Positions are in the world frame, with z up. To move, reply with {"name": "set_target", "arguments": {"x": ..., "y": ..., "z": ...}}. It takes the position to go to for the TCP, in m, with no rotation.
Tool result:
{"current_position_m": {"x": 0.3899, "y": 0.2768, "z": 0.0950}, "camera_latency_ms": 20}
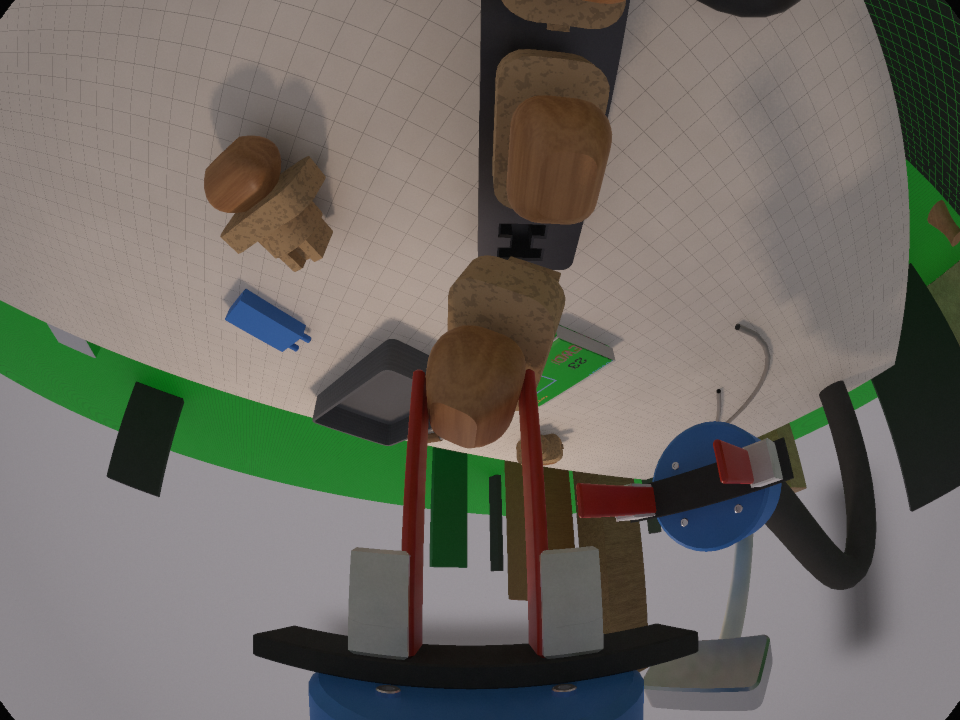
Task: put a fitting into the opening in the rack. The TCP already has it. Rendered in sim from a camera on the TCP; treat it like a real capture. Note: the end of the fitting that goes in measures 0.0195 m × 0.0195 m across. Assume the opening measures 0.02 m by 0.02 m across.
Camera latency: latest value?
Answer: 20 ms

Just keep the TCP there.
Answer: {"name": "set_target", "arguments": {"x": 0.3899, "y": 0.2768, "z": 0.0950}}

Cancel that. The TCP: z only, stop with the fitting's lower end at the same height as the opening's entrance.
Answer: {"name": "set_target", "arguments": {"x": 0.3899, "y": 0.2768, "z": 0.0612}}
